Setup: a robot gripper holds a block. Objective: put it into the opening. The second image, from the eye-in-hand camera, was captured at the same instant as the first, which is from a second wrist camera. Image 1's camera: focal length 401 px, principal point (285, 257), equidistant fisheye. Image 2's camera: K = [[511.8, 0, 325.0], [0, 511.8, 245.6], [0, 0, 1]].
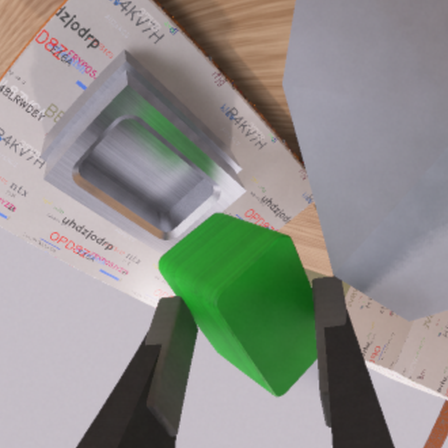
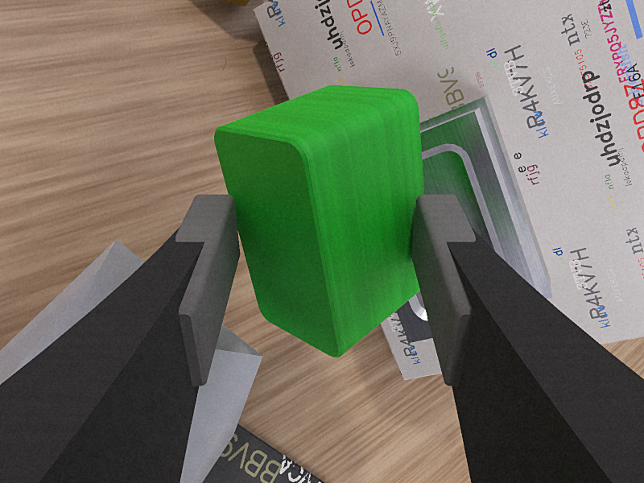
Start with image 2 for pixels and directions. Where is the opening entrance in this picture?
(438, 237)

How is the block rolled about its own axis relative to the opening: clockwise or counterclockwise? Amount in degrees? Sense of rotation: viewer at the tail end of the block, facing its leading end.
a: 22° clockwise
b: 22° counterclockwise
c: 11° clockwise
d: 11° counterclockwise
a

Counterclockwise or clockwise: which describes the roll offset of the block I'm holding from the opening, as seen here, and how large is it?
Clockwise, 22°.

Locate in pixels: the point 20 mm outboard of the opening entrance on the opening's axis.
(425, 263)

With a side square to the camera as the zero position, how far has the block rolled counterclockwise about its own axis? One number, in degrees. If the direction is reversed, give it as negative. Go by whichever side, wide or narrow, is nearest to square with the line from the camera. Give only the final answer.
-33

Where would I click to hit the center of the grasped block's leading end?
(377, 188)

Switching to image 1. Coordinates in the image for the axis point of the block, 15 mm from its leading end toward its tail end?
(253, 307)

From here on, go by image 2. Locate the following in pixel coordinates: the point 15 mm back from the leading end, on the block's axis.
(324, 219)

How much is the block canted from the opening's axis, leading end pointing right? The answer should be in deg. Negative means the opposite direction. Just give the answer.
25

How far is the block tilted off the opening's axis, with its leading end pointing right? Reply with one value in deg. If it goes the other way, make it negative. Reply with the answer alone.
25

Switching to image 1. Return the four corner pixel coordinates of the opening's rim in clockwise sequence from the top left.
(127, 116), (219, 193), (168, 238), (73, 175)

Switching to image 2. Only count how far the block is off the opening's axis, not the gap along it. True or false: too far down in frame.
False

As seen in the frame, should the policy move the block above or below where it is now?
Below

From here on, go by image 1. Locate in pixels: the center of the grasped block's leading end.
(219, 288)

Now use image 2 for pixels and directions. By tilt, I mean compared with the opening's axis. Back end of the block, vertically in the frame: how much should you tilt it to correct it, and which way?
14°, up

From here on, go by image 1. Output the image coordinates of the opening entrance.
(149, 184)

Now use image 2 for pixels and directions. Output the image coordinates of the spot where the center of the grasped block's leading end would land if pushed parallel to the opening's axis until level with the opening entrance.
(410, 162)

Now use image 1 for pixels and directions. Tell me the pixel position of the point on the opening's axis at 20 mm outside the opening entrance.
(158, 223)

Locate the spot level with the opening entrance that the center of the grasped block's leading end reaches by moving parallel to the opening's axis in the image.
(194, 217)

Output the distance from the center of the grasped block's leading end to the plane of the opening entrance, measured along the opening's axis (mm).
33 mm

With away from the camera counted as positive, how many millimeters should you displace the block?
-18 mm

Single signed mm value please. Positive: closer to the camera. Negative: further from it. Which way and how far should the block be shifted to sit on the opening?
18
